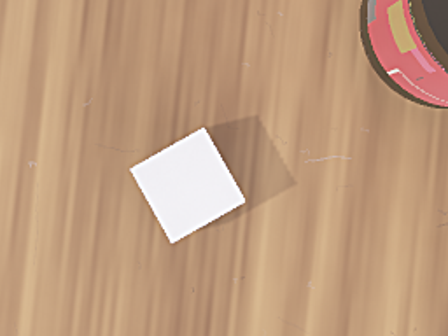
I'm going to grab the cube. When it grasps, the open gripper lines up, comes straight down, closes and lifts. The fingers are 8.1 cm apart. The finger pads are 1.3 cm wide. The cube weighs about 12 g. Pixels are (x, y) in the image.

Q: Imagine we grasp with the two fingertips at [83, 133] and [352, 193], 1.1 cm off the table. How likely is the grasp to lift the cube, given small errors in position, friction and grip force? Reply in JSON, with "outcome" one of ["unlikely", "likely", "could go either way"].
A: {"outcome": "could go either way"}
